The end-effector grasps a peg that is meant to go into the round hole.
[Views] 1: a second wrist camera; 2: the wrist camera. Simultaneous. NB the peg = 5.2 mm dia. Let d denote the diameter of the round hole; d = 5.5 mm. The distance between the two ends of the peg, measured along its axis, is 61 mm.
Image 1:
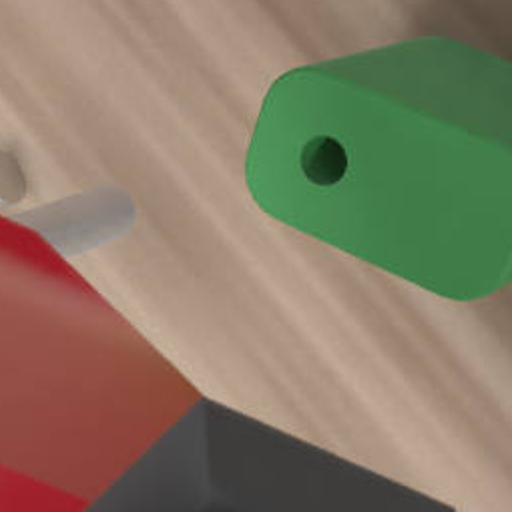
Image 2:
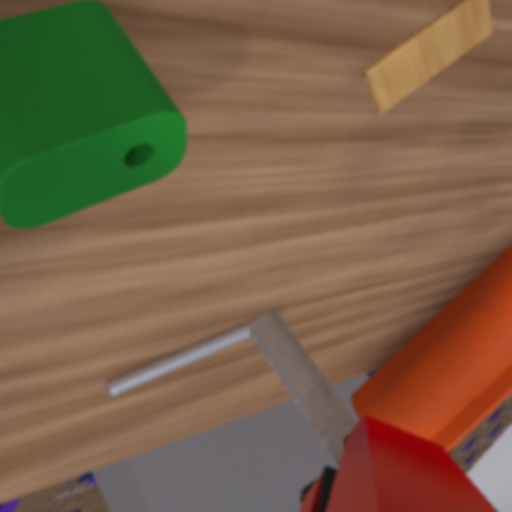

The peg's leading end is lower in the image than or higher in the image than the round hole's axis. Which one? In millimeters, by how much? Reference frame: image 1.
1.8 mm higher
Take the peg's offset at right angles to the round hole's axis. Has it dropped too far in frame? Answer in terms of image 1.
No
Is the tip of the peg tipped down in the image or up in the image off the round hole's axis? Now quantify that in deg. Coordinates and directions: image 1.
1° up
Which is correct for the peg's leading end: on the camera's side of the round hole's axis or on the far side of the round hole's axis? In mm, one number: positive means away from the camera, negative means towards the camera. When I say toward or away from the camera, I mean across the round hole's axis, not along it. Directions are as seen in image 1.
1.8
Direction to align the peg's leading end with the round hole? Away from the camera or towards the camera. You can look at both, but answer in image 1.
Towards
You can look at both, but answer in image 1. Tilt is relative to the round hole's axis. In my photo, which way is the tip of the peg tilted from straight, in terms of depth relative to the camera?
Toward the camera
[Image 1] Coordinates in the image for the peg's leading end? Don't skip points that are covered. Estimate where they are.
(111,211)
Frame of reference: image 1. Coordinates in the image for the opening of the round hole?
(323,161)
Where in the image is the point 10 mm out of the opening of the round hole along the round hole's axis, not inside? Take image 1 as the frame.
(279,175)
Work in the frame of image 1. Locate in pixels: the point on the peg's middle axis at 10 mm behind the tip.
(47,234)
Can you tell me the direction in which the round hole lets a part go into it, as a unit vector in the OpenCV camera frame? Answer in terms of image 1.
[0.64, -0.23, 0.74]
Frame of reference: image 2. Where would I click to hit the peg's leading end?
(264,322)
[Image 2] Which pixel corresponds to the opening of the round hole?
(138,155)
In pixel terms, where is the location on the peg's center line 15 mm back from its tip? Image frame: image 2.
(320,403)
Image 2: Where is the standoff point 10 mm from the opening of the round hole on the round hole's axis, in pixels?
(164,196)
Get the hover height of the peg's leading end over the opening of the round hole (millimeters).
37.9
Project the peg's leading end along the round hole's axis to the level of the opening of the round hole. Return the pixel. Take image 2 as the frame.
(152,151)
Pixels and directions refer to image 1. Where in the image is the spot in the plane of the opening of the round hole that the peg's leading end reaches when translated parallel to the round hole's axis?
(303,150)
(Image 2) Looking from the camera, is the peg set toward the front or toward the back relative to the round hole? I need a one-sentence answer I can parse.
It is set toward the back.
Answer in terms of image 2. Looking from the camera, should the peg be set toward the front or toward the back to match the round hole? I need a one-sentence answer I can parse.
It should be set toward the front.
